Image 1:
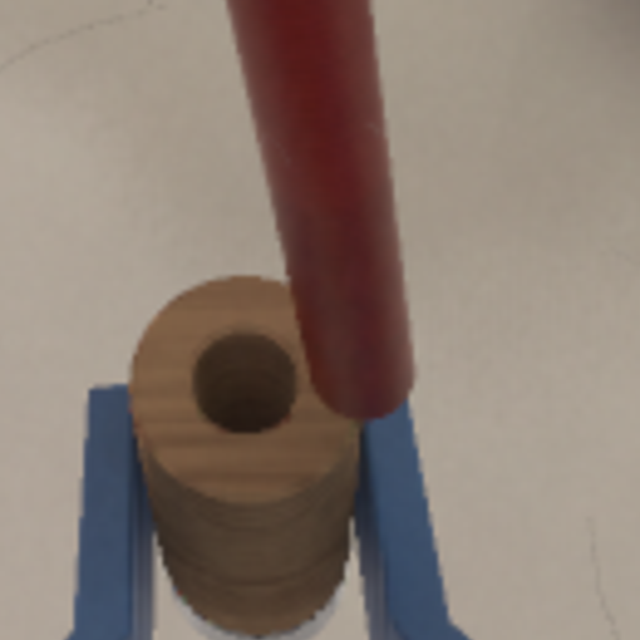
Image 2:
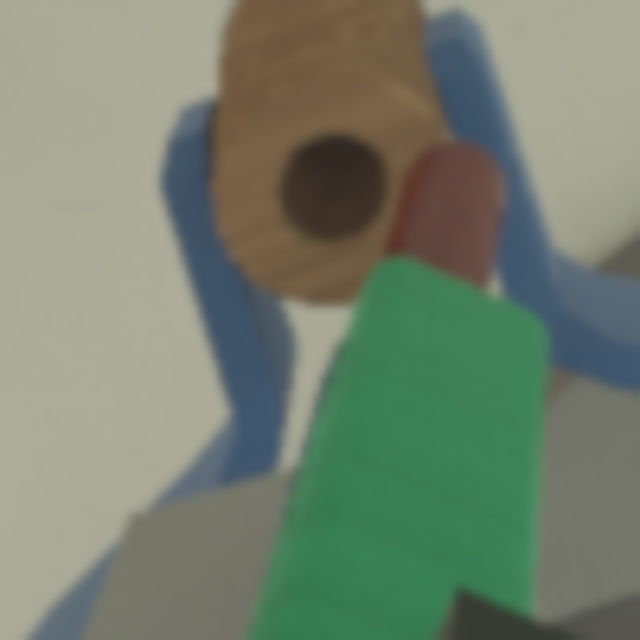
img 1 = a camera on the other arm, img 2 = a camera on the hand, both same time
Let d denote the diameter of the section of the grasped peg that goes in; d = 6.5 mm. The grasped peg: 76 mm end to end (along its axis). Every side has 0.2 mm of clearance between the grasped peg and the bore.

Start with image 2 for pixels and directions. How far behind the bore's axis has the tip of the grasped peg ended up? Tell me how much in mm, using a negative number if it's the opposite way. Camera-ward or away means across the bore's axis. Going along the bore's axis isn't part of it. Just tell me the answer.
-0.2

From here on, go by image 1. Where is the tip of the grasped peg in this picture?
x=362, y=372

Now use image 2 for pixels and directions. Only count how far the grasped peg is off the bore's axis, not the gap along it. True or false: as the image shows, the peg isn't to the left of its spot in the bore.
True

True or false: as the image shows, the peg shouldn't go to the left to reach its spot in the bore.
False

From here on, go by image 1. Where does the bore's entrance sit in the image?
x=244, y=378

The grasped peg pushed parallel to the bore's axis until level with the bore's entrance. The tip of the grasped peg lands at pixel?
x=360, y=396

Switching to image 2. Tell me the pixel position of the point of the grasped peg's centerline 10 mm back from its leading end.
x=441, y=250

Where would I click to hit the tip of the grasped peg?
x=454, y=190

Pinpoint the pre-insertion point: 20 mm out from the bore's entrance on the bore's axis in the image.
x=341, y=324

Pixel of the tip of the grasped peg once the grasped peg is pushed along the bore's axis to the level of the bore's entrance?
x=451, y=171

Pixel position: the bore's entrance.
x=334, y=190

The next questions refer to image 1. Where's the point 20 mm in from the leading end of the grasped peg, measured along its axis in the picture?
x=327, y=169

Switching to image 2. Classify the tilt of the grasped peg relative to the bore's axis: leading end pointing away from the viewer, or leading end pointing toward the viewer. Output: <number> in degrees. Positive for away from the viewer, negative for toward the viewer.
2

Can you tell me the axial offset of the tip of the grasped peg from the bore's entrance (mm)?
3.1
